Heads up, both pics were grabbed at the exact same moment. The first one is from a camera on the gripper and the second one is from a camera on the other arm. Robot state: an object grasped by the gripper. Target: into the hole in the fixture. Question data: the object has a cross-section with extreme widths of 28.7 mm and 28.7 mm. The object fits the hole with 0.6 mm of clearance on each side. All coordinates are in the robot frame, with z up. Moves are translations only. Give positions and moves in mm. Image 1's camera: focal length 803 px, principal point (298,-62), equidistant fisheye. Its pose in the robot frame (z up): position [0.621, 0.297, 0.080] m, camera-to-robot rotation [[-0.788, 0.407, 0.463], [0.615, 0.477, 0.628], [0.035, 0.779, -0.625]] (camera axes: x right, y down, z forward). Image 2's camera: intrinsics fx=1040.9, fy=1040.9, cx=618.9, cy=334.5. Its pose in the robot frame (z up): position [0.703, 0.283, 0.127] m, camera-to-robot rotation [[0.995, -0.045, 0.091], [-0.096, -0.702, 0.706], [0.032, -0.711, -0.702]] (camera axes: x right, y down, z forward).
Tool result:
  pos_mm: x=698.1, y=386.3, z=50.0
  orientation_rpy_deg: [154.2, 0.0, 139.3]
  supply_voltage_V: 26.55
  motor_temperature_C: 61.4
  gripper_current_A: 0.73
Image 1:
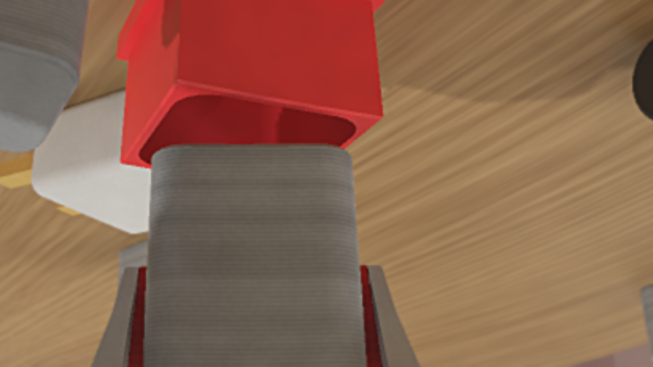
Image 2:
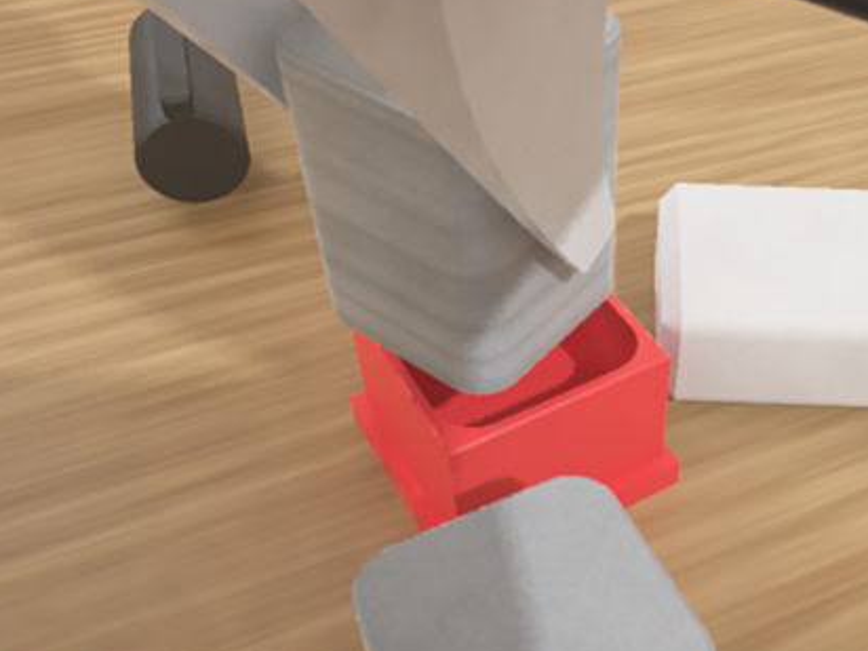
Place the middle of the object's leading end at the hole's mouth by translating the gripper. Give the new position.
x=701.6, y=388.4, z=42.3
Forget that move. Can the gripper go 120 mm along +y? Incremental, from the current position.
x=0.0, y=120.0, z=0.0
